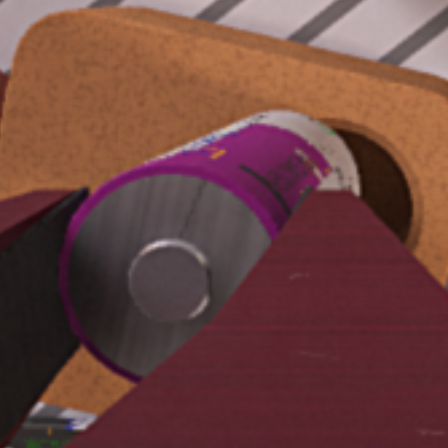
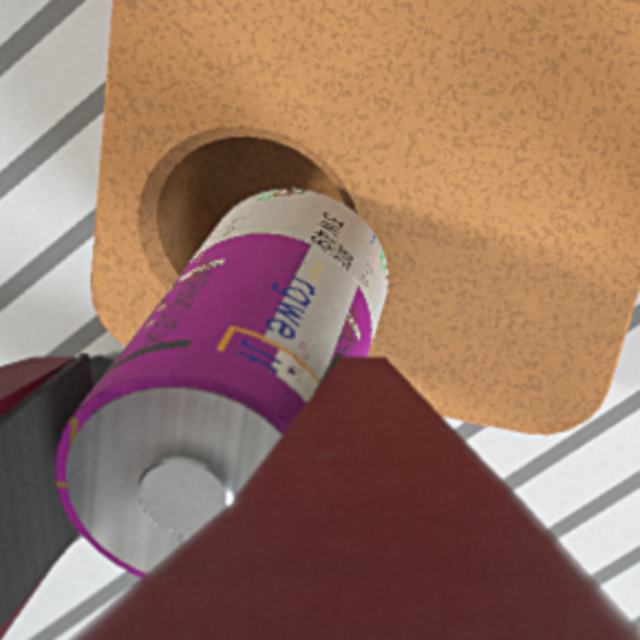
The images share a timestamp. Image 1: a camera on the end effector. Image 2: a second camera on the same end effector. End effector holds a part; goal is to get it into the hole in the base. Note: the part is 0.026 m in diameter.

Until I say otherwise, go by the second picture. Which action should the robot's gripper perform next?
Move the part 7.3 mm left and 4.9 mm up in the image. Then guide it straight in.
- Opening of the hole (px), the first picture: (329, 211)
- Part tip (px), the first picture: (282, 187)
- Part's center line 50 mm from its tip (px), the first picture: (173, 279)
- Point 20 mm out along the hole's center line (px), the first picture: (305, 246)
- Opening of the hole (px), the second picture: (250, 234)
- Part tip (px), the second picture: (298, 272)
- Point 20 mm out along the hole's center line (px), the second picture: (207, 291)
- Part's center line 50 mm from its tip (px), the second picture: (187, 490)
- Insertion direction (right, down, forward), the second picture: [0.00, -0.36, 0.93]
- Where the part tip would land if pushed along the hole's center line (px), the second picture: (303, 264)
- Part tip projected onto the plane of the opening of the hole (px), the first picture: (285, 183)
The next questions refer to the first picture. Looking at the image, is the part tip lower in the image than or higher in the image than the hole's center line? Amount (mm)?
Higher, 4.9 mm
